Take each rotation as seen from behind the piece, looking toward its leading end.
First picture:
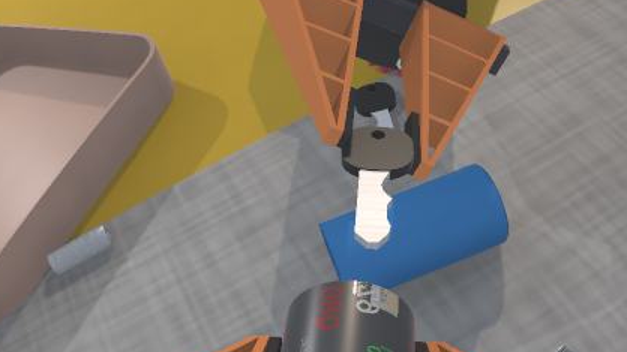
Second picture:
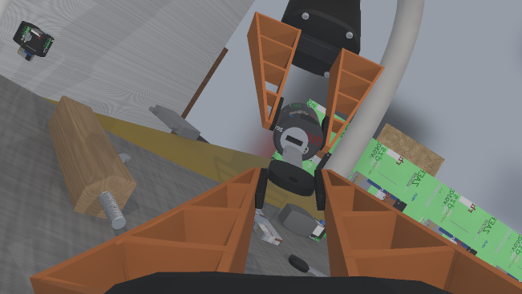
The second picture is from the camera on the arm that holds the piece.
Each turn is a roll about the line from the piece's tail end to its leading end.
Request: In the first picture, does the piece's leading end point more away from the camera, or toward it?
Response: Toward
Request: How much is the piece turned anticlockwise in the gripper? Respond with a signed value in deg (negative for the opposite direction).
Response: -22.3
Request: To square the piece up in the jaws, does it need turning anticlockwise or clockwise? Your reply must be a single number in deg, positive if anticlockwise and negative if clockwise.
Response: 22.3
